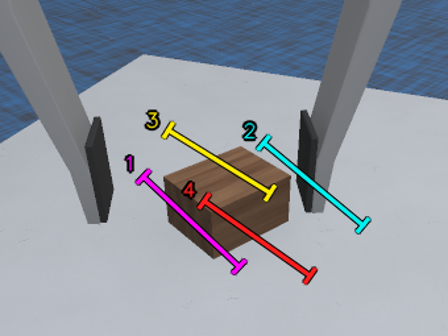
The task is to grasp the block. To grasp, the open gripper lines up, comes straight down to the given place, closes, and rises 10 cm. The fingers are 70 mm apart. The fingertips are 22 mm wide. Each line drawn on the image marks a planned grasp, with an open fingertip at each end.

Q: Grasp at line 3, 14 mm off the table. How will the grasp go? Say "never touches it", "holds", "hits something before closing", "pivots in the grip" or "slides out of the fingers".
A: hits something before closing
